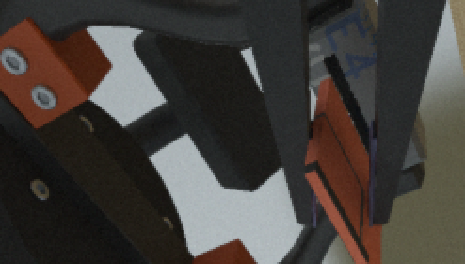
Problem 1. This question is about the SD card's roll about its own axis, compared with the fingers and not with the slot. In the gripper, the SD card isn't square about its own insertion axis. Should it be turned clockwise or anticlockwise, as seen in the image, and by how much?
clockwise, 26°
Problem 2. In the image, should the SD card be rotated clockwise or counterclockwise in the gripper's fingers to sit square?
clockwise
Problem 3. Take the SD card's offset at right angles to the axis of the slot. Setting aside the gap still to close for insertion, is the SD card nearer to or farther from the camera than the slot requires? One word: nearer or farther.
nearer
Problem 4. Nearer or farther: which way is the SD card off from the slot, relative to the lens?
Nearer
